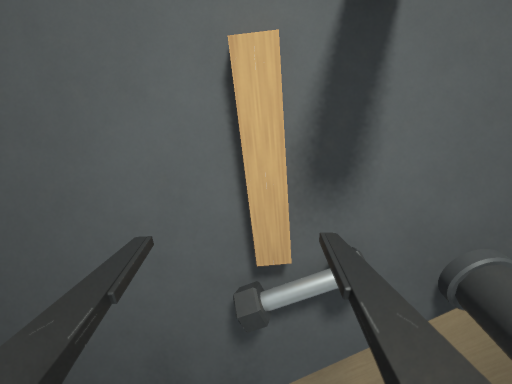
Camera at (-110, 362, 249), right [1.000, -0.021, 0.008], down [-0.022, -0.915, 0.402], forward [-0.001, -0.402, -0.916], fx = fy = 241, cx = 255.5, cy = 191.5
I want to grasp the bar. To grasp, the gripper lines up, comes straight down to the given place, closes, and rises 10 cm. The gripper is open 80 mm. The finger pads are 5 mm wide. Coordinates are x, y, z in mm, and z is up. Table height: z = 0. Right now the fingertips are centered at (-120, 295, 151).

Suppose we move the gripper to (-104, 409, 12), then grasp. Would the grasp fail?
Yes

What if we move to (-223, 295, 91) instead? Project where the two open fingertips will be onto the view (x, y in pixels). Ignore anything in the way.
(40, 193) and (152, 191)

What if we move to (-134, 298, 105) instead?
(158, 193) and (280, 191)

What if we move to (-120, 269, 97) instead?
(188, 225) and (297, 223)

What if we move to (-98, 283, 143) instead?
(205, 248) and (355, 245)

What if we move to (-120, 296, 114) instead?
(175, 202) and (304, 200)

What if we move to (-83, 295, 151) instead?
(229, 238) and (395, 234)

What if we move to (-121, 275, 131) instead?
(170, 246) and (305, 244)

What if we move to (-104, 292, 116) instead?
(200, 209) and (329, 207)
